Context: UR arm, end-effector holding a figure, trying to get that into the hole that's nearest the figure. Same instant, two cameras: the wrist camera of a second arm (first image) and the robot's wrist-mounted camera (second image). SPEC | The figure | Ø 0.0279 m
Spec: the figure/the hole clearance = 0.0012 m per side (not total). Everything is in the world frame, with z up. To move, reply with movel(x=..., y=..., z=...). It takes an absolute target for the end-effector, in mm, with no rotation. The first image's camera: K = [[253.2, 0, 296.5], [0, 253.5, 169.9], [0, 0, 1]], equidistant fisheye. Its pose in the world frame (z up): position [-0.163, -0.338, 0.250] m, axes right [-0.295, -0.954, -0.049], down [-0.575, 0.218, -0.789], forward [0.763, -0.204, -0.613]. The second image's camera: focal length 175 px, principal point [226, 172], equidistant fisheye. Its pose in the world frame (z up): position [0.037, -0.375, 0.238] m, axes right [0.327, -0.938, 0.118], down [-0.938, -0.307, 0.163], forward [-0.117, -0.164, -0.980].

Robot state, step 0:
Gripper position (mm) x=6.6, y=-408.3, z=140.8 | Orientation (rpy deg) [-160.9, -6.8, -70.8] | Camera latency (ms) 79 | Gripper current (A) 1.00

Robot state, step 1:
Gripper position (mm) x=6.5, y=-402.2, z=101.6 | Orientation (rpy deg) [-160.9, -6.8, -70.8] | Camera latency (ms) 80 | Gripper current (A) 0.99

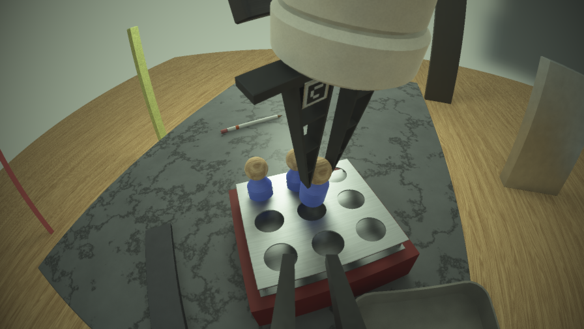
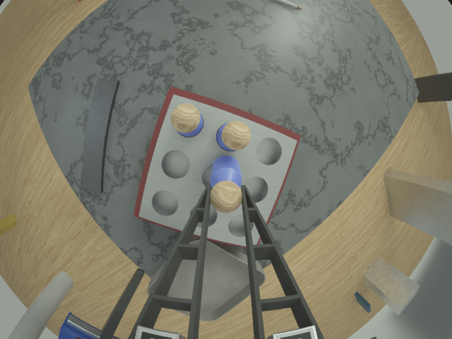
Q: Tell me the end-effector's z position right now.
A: 101.6 mm
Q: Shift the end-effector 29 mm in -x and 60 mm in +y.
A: movel(x=-22.5, y=-342.2, z=101.6)
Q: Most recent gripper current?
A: 0.99 A
